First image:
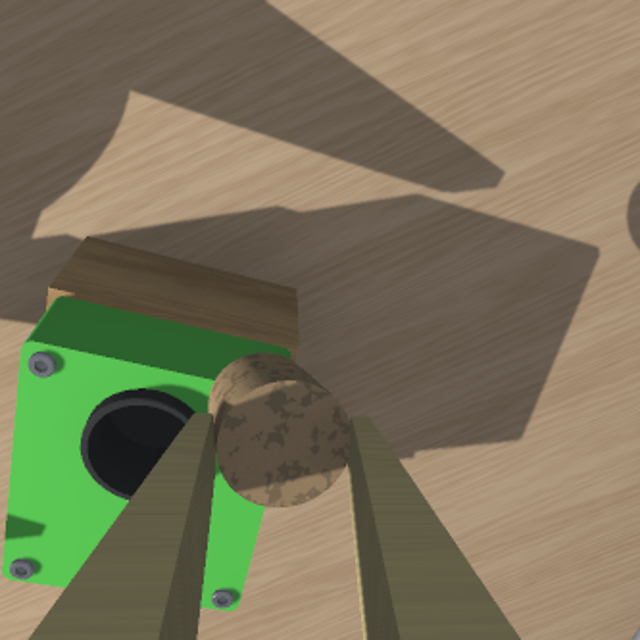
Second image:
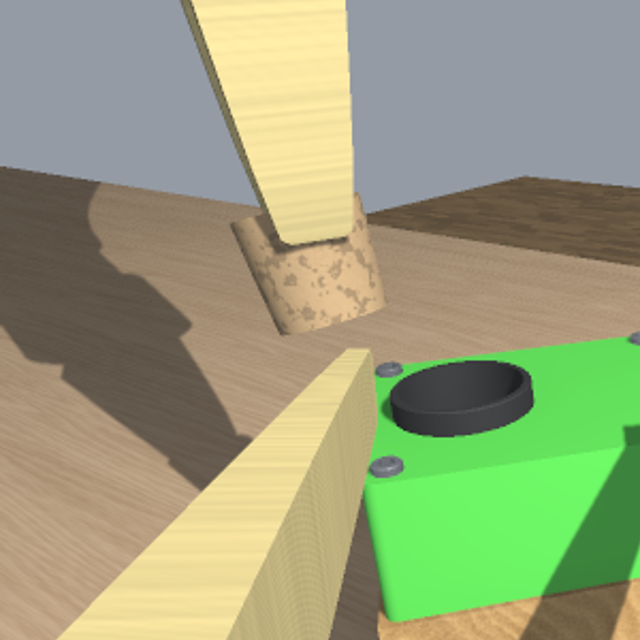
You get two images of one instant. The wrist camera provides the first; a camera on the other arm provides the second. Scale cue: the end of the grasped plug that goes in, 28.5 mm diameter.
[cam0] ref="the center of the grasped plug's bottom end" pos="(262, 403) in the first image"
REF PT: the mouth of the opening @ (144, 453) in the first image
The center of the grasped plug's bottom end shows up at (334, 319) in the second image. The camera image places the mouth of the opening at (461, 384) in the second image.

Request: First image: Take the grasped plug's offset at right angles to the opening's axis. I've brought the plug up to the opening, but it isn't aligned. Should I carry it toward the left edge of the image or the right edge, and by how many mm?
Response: The left edge, 27 mm

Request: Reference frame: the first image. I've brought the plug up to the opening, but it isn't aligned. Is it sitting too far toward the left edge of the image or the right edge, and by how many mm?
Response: The right edge, 27 mm

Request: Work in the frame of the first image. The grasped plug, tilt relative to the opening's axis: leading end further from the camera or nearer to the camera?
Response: further

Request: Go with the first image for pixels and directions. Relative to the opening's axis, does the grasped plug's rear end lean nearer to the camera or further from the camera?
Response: nearer

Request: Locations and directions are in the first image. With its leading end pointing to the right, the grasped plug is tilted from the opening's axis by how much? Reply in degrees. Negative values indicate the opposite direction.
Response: -11

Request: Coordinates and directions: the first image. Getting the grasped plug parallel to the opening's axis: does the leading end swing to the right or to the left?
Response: right

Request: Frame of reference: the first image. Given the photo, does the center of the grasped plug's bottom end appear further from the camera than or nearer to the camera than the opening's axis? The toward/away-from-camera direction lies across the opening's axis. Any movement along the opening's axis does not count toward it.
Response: nearer

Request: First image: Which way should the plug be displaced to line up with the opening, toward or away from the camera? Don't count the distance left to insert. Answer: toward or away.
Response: away

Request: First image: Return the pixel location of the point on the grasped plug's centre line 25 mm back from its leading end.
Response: (283, 441)

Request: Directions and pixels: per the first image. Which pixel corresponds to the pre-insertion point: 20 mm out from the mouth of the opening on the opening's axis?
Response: (132, 494)

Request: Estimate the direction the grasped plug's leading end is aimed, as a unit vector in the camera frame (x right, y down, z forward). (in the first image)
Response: [-0.34, -0.40, 0.85]

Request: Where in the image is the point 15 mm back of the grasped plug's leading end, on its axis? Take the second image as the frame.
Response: (313, 259)

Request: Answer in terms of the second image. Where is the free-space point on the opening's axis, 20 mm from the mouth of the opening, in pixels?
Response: (449, 302)

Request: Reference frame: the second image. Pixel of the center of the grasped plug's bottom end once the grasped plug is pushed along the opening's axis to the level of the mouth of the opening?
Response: (342, 362)

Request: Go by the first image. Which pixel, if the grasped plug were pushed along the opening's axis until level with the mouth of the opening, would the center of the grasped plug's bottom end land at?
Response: (263, 383)

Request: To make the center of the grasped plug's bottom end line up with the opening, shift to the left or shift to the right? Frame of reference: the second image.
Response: right

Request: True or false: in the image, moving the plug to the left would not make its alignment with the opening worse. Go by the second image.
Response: False
